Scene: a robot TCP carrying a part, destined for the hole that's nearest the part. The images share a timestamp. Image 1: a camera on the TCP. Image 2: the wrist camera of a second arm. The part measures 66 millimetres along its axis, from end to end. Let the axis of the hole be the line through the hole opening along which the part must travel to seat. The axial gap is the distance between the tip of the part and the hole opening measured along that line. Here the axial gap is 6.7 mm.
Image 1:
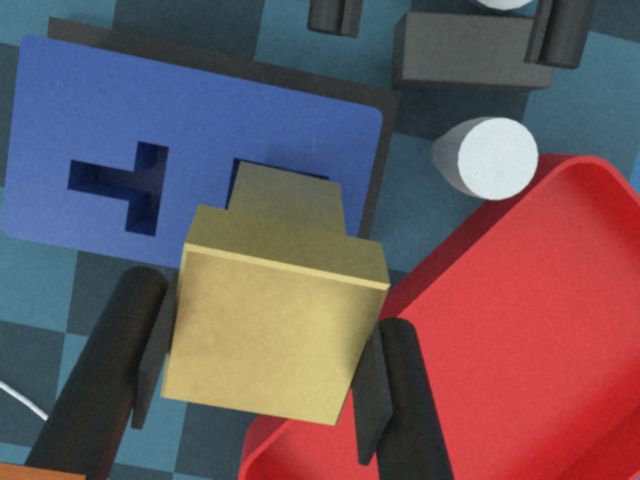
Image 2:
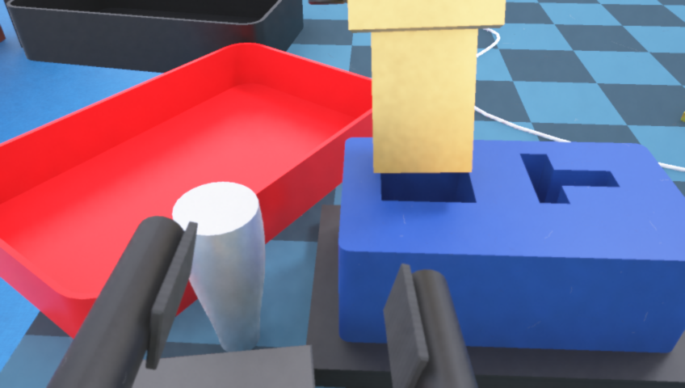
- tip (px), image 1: x=280, y=216
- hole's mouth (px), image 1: x=272, y=214
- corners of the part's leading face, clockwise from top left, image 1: x=240, y=161, x=339, y=183, x=315, y=265, x=223, y=247
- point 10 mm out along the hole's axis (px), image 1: x=271, y=218
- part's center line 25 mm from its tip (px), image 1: x=276, y=255
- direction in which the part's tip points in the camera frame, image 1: [-0.02, -0.50, 0.87]
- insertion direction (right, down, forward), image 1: [-0.04, -0.18, 0.98]
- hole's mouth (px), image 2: x=424, y=174
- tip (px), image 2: x=419, y=160
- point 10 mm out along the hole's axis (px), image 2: x=427, y=151
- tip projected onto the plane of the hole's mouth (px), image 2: x=418, y=175
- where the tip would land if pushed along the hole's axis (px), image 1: x=280, y=213

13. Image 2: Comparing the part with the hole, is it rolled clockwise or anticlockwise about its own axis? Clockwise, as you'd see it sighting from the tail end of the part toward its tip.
clockwise

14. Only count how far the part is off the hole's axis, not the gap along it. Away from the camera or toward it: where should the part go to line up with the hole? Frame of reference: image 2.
Away from it

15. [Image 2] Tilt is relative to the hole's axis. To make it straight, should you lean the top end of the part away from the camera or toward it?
toward

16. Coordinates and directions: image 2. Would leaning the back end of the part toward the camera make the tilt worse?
No

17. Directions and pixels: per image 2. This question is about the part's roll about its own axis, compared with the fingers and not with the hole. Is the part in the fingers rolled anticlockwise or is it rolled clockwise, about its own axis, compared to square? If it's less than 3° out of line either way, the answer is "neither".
neither

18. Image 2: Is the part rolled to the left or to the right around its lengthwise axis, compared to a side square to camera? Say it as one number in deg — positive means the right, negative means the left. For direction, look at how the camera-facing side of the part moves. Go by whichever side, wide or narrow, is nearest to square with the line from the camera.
3

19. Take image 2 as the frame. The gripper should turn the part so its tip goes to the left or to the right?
So the tip goes to the left.

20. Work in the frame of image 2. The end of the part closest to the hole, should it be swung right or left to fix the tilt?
It should be swung left.

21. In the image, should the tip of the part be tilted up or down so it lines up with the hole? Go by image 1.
down

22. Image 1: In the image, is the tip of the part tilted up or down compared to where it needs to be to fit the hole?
up
